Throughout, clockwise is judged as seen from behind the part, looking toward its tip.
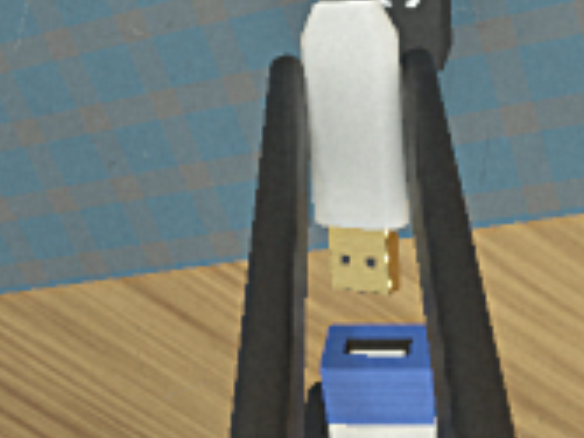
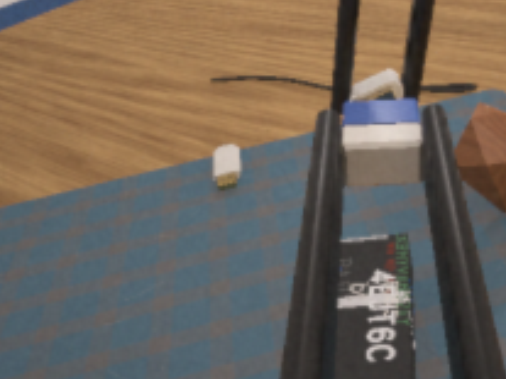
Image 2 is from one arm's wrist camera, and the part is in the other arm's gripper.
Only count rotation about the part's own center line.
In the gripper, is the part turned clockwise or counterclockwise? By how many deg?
31° clockwise
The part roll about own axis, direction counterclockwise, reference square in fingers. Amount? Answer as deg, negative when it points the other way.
-31
